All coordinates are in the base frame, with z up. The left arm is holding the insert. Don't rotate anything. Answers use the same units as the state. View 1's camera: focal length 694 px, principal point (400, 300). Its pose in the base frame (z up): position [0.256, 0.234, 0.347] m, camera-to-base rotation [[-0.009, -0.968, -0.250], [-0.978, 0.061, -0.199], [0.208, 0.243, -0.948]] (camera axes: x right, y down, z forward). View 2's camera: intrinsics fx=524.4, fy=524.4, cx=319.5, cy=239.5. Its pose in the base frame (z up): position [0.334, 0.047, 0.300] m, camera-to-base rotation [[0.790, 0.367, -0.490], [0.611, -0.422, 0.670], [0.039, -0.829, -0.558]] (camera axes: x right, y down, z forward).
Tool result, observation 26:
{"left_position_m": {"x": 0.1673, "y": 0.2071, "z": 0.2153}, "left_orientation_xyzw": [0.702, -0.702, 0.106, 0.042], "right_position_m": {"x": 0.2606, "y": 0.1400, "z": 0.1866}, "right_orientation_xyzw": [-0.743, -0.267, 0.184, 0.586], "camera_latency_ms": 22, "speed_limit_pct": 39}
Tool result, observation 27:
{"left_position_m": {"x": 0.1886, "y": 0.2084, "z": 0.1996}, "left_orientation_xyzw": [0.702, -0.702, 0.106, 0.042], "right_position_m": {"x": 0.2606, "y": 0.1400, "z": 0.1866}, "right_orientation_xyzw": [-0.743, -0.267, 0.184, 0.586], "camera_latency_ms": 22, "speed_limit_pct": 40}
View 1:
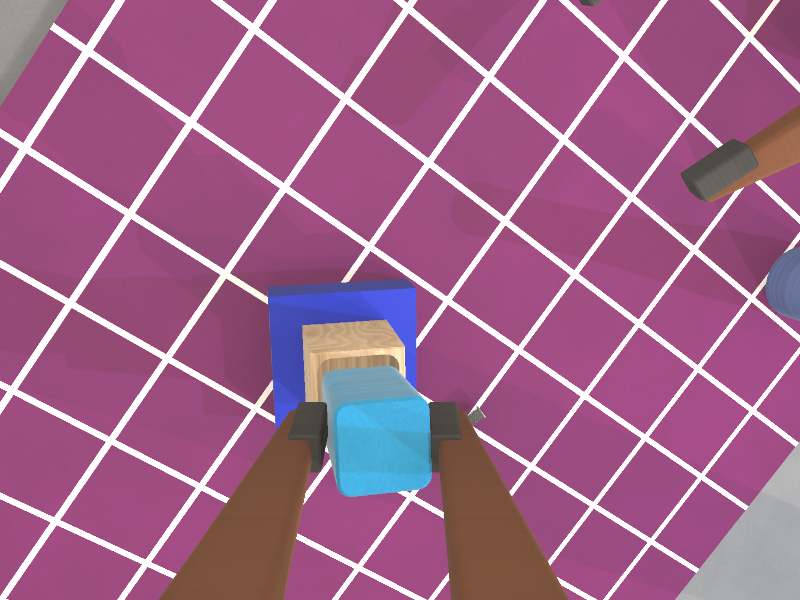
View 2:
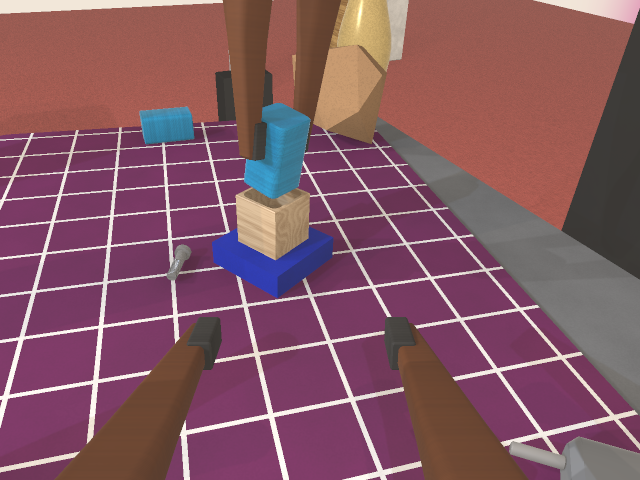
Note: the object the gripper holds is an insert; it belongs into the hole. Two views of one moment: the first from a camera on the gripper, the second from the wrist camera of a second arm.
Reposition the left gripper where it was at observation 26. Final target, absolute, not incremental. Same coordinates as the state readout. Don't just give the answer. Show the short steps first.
Now at {"x": 0.1886, "y": 0.2084, "z": 0.1996}
Move by {"x": -0.0213, "y": -0.0013, "z": 0.0157}
x: 0.1886 - 0.0213 = 0.1673
y: 0.2084 - 0.0013 = 0.2071
z: 0.1996 + 0.0157 = 0.2153
So: {"x": 0.1673, "y": 0.2071, "z": 0.2153}
